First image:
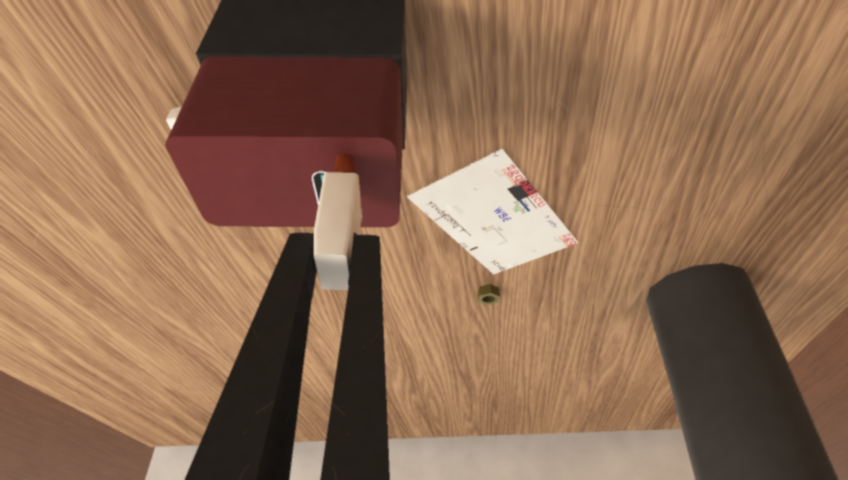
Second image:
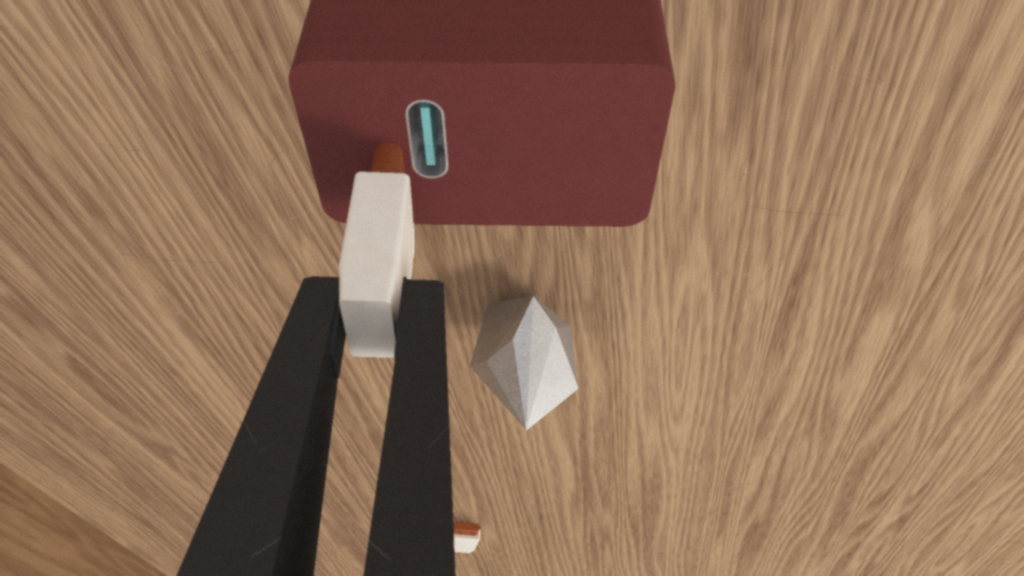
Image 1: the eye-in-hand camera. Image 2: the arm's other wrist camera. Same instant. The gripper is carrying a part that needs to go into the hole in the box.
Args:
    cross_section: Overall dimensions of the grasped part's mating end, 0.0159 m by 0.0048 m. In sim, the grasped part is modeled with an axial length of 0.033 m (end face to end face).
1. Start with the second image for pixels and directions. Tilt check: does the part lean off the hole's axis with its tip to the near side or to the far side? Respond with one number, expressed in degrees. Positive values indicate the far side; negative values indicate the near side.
0
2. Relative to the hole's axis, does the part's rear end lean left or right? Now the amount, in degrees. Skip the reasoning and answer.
0°
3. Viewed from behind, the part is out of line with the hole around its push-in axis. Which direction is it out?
Clockwise
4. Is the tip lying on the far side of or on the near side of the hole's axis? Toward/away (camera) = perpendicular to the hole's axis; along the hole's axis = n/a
far side
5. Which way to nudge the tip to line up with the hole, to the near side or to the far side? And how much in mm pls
near side, 9.2 mm
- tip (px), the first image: [347, 173]
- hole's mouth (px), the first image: [326, 192]
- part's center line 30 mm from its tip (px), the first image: [334, 262]
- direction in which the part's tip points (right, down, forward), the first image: [0.01, -0.80, 0.61]
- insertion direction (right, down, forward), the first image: [0.00, -0.80, 0.61]
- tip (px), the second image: [391, 175]
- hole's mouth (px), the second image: [427, 140]
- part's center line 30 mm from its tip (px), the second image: [371, 313]
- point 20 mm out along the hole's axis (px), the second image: [417, 229]
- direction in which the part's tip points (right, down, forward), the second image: [0.01, -0.80, 0.61]
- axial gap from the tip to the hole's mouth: 0.2 mm
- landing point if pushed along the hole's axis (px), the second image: [391, 174]
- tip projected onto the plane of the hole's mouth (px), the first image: [347, 173]
